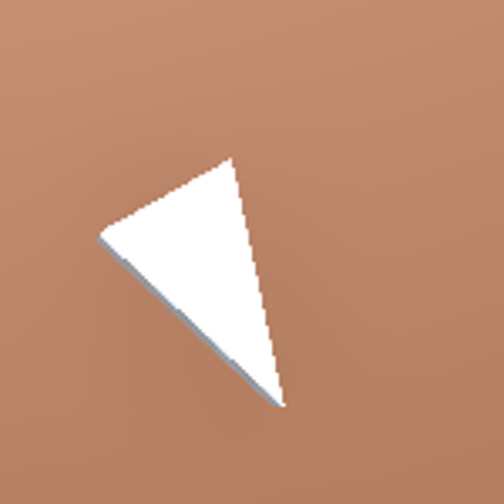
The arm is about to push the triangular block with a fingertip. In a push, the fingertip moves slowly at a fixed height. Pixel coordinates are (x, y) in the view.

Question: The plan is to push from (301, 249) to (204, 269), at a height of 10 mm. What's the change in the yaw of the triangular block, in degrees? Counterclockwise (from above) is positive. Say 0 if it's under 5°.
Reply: 0
